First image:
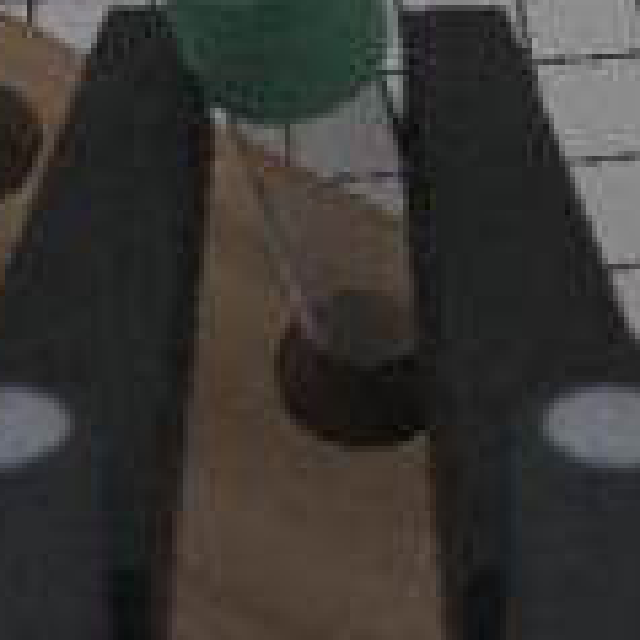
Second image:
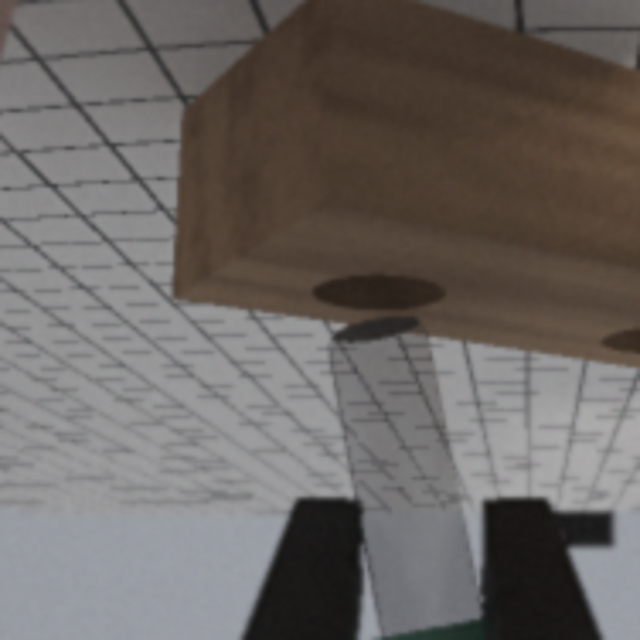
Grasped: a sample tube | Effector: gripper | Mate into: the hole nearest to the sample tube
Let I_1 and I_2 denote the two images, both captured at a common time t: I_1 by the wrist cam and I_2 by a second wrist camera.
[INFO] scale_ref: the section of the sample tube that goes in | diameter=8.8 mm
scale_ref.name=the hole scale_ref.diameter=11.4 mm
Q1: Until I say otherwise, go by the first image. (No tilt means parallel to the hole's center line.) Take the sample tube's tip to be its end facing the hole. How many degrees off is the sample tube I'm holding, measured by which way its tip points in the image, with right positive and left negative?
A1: 11°

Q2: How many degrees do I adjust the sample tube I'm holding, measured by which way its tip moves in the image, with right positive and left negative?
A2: -11°

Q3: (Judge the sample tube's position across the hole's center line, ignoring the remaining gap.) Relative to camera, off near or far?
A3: Far

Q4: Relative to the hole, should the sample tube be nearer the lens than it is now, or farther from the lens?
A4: Nearer

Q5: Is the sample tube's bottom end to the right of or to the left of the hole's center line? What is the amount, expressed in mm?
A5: Right, 0.2 mm
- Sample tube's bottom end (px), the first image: (372, 307)
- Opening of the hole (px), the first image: (366, 368)
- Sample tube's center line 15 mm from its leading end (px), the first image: (328, 167)
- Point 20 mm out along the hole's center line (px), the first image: (375, 182)
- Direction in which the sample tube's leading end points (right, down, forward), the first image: [0.19, 0.67, 0.72]
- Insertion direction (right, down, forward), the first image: [0.00, 0.68, 0.73]
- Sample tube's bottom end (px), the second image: (375, 329)
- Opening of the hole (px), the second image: (378, 293)
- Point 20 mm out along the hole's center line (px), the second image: (377, 529)
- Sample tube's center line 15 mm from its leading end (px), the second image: (407, 499)
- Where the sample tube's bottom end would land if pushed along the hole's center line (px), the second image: (376, 302)
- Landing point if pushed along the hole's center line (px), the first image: (371, 327)
